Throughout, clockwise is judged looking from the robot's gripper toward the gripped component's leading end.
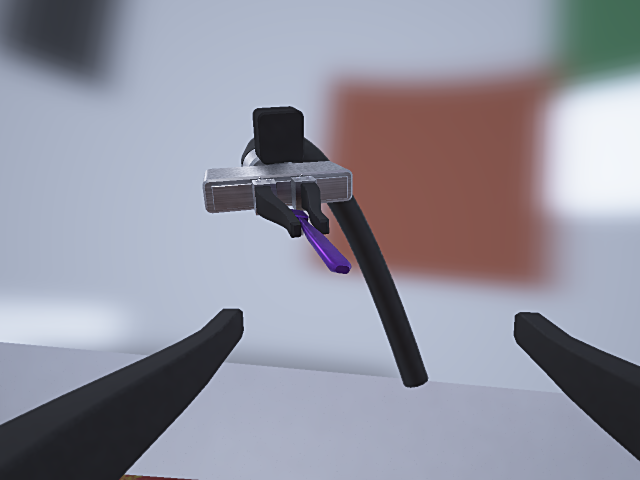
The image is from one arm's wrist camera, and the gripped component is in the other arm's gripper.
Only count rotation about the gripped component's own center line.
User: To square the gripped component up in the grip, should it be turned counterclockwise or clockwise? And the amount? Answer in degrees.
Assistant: Clockwise, 14 degrees
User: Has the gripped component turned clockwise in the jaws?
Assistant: No
